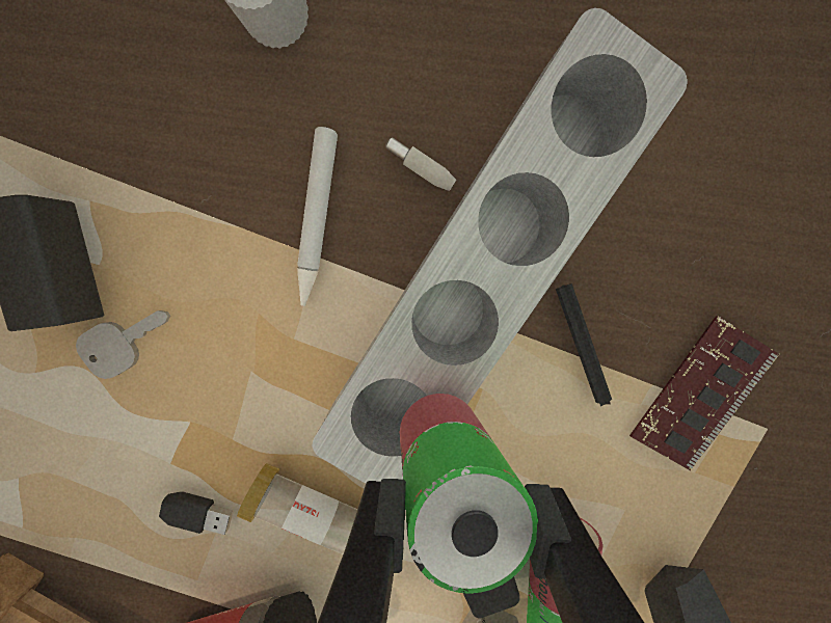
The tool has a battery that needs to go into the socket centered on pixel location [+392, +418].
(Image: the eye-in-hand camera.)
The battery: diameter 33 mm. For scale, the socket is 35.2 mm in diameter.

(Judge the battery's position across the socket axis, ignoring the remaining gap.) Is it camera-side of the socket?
No.
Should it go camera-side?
Yes.
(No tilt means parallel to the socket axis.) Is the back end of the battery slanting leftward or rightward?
It slants rightward.
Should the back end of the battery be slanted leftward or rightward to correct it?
It should be slanted leftward.
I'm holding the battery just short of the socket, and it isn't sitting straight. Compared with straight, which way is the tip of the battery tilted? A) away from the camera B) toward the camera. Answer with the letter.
A
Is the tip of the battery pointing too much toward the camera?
No
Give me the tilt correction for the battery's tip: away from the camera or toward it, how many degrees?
Toward the camera, 5°
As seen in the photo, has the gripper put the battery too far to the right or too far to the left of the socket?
It has put it too far to the right.
